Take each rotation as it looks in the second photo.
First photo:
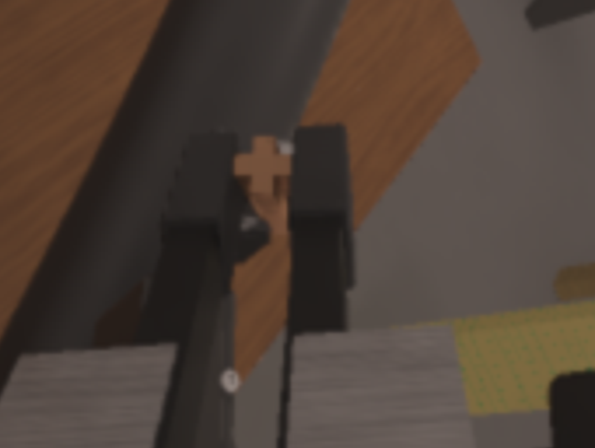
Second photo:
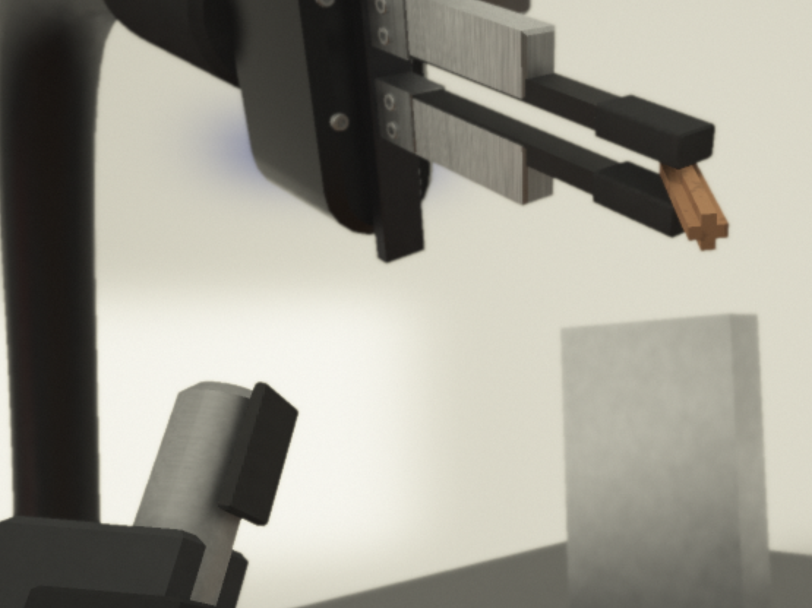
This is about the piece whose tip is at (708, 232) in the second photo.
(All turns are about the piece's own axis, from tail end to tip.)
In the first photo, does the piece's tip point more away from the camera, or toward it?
Away

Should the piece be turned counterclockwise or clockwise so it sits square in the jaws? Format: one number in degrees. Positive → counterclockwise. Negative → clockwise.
-5
